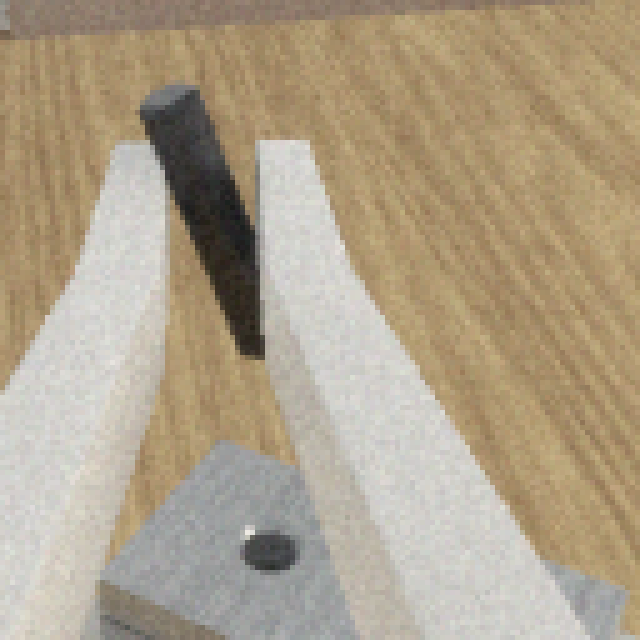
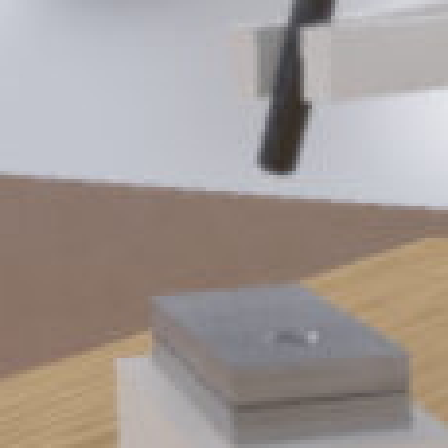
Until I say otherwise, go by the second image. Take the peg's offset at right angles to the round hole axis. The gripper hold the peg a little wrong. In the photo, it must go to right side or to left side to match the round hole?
Right side
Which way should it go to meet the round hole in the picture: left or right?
Right
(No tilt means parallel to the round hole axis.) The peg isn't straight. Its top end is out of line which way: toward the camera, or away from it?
toward
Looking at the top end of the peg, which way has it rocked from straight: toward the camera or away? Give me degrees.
Toward the camera, 12°
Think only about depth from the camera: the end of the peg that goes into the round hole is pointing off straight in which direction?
Away from the camera
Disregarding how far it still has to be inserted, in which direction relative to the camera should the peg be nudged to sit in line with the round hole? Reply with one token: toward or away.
away
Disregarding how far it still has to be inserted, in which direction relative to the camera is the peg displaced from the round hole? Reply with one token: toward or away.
toward
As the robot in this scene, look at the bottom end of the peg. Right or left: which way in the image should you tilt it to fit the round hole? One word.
right
